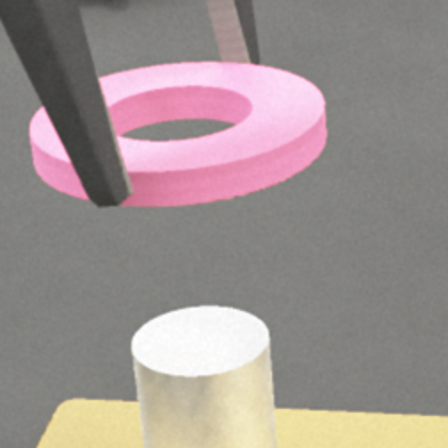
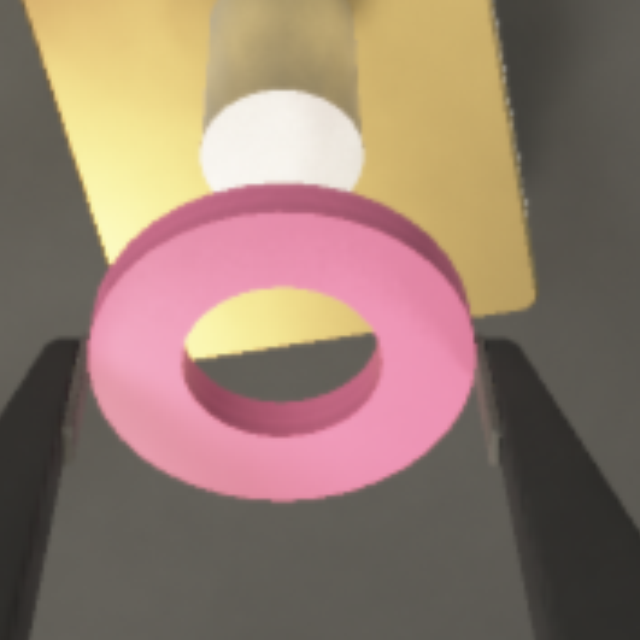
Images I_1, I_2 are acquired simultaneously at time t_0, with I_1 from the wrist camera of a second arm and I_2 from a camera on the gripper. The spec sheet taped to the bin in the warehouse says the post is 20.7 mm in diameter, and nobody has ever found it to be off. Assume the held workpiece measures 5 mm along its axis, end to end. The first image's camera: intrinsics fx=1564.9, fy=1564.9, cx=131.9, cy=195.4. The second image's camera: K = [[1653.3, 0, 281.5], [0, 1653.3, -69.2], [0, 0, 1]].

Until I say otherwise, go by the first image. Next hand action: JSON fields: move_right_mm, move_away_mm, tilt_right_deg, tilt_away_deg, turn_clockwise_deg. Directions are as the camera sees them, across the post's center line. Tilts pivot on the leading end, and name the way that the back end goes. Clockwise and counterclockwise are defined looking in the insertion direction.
{"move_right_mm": 0.2, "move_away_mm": -0.1, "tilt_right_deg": 0, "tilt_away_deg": 0, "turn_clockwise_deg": 0}
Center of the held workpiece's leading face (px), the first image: (179, 146)
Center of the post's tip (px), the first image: (200, 339)
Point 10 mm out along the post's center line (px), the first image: (194, 281)
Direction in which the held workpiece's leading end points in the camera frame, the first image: [0.10, 0.91, 0.40]
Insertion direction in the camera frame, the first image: [0.10, 0.91, 0.41]
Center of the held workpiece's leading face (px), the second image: (281, 330)
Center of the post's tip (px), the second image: (281, 157)
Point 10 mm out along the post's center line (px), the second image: (281, 207)
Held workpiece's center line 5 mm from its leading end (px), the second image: (282, 363)
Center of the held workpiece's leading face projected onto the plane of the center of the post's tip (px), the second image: (281, 155)
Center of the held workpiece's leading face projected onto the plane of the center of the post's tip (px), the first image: (198, 339)
